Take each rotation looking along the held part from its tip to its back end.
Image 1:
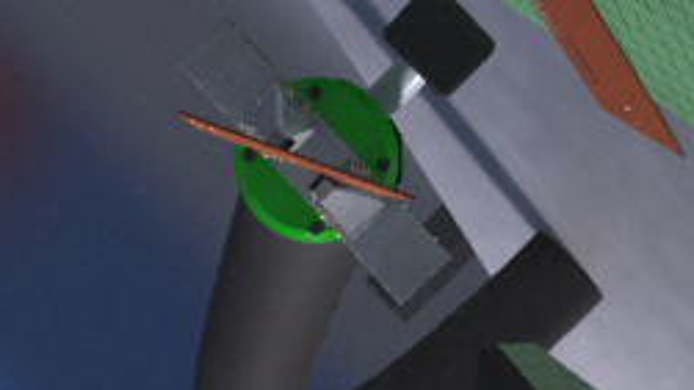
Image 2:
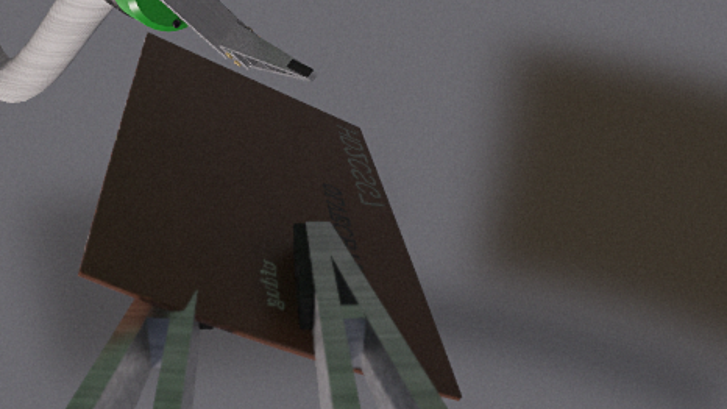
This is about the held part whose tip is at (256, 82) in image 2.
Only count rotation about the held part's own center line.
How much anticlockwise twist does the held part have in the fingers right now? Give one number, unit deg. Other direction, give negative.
27

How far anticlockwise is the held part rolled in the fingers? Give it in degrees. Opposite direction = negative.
27
